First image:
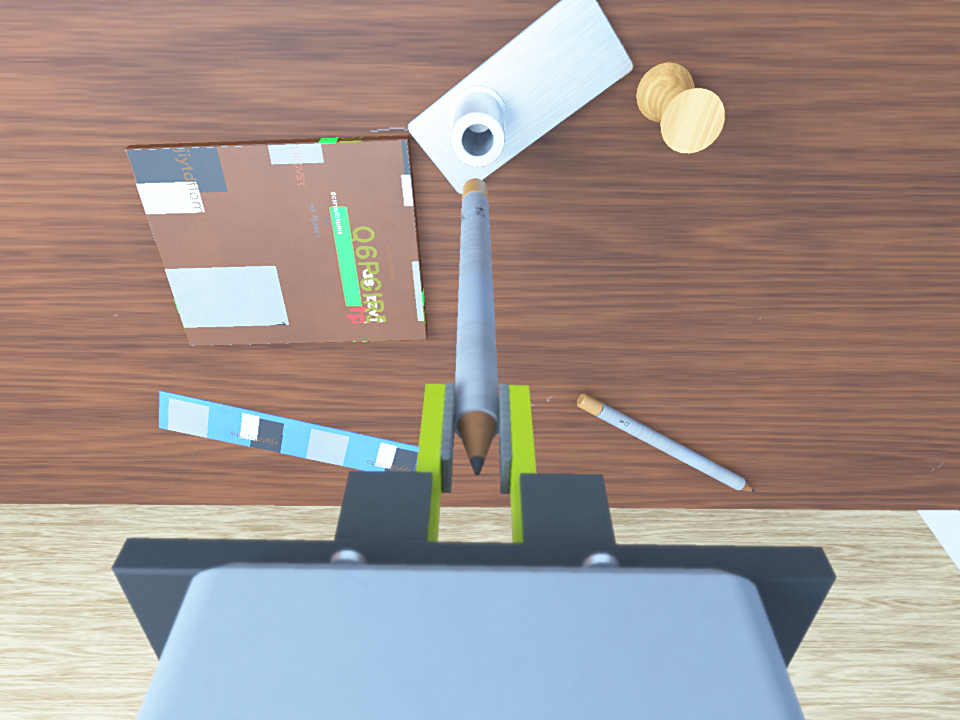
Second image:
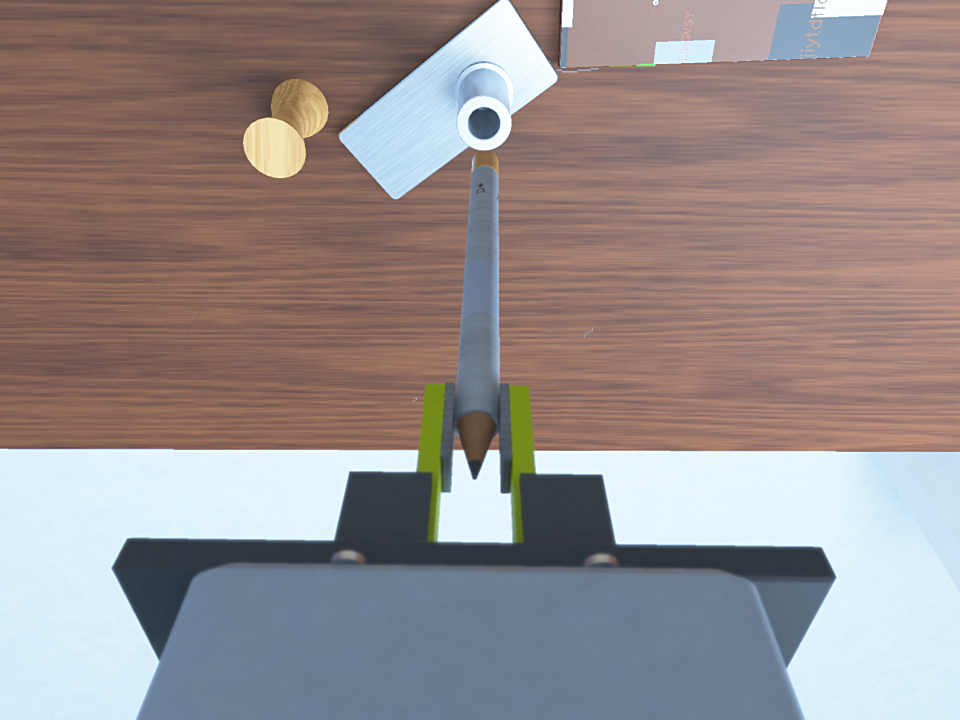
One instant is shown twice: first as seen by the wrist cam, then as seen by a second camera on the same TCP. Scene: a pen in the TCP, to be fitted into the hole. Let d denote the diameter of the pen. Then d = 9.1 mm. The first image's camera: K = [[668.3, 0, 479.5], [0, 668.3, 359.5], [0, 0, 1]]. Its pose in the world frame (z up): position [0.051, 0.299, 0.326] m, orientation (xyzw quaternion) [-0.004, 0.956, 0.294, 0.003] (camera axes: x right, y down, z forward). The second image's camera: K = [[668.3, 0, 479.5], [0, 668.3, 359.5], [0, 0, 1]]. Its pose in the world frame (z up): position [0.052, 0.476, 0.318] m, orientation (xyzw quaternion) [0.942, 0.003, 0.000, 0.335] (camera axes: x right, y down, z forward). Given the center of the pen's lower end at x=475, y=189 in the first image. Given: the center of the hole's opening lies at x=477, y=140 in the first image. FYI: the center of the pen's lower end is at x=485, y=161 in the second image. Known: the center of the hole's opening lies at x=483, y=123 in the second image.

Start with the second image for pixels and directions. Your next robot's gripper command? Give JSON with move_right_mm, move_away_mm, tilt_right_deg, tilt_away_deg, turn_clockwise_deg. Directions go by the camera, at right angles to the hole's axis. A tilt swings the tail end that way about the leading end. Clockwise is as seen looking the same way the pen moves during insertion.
{"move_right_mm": -0.4, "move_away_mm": 3.8, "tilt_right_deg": 1, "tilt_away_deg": 0, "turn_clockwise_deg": 0}
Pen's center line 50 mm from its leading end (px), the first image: x=475, y=249
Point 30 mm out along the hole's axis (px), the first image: x=476, y=163
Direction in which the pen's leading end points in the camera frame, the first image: [-0.01, -0.56, 0.83]
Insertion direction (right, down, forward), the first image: [0.01, -0.56, 0.83]
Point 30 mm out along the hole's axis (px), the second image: x=484, y=152
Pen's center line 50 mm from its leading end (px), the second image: x=483, y=229
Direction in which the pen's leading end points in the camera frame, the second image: [0.02, -0.63, 0.78]
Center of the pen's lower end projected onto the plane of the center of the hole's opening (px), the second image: x=484, y=114
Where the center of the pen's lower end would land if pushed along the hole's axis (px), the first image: x=476, y=149
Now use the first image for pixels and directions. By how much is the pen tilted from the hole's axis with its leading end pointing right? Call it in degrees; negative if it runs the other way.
-1
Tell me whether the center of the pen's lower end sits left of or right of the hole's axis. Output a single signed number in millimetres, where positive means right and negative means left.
-0.2
